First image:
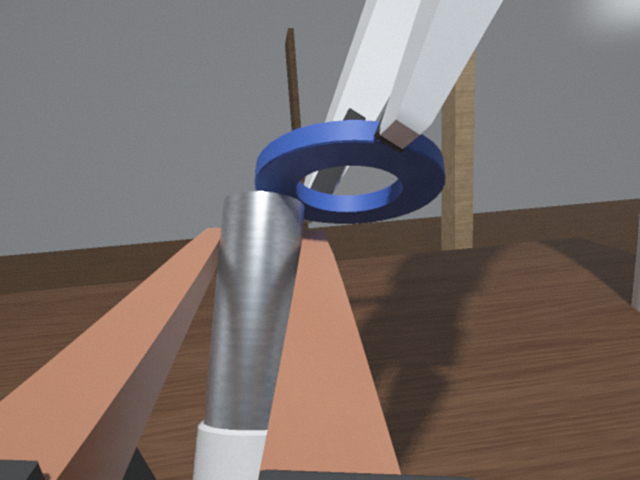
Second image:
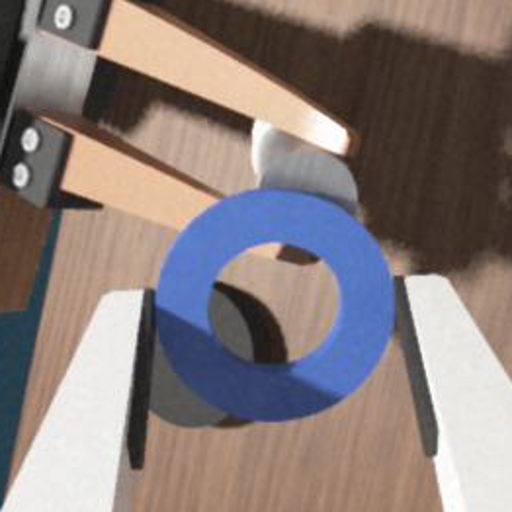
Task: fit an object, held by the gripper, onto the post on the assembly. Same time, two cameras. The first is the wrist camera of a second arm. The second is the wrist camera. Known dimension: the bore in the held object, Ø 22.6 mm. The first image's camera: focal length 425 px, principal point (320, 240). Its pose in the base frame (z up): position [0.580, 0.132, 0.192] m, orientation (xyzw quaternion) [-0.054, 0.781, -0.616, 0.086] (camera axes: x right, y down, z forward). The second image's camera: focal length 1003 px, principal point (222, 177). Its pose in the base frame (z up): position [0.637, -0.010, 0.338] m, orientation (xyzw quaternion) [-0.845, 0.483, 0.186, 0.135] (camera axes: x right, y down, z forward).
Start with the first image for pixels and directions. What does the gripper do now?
Tilt the object's back end 4° closer to the camera, pivoting on its leading end. Move the object 18 mm left. Then guide it straight on.
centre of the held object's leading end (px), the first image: (348, 191)
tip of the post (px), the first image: (264, 205)
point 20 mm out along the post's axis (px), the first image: (269, 121)
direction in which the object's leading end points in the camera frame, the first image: [-0.01, 0.95, -0.32]
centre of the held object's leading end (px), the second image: (273, 301)
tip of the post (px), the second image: (307, 199)
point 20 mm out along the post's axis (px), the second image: (313, 227)
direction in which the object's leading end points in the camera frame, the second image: [-0.05, -0.19, 0.98]
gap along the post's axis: 3 mm
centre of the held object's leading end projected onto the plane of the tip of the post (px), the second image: (272, 295)
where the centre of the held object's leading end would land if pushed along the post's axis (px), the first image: (348, 207)
